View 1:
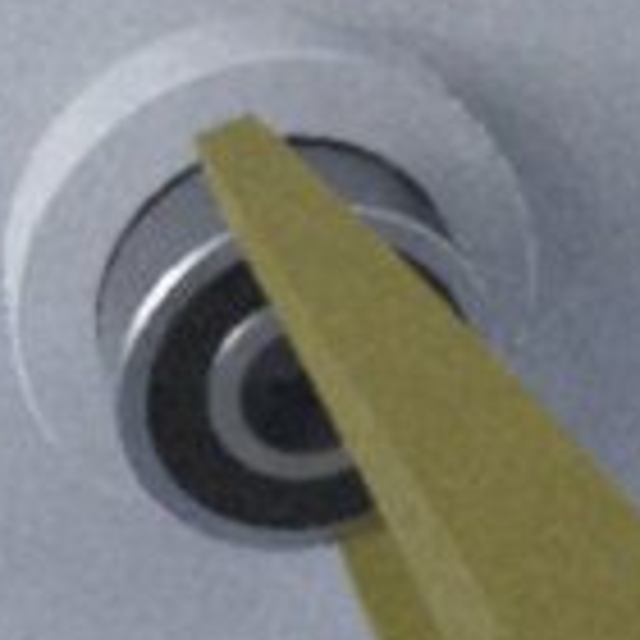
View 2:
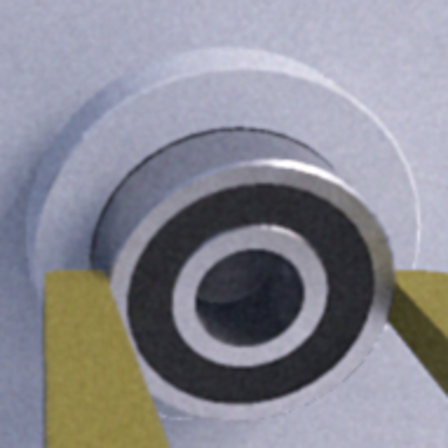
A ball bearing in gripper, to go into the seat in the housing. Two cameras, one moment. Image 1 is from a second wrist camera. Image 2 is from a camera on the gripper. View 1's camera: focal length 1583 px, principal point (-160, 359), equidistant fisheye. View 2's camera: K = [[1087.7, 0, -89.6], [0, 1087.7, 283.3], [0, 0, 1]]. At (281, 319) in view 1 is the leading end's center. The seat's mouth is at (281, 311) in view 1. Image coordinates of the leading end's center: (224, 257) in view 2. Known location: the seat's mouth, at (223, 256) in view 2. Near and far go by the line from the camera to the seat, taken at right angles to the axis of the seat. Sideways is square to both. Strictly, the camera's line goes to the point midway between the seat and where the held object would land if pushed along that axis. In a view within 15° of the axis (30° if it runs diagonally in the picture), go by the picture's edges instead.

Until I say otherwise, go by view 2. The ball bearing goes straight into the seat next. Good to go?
Yes. It's lined up and straight, so push it straight in.
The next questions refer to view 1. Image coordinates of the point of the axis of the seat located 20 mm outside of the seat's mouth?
(343, 454)
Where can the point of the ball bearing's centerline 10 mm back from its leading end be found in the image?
(311, 386)
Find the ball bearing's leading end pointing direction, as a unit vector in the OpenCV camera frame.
[0.03, -0.49, 0.87]
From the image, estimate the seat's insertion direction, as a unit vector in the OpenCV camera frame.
[0.03, -0.49, 0.87]
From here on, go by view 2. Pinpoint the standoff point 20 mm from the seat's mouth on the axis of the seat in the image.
(272, 339)
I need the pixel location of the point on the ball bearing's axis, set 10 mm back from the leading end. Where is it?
(247, 296)
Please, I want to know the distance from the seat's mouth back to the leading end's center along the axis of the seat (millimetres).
0.9
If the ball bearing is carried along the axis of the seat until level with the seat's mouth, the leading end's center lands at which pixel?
(223, 254)
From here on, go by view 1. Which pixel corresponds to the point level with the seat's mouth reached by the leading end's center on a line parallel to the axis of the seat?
(278, 313)
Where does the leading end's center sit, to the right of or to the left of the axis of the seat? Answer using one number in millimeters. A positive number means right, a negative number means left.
-0.2
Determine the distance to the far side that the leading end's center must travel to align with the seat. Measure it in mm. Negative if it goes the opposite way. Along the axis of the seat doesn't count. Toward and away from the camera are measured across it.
-0.1
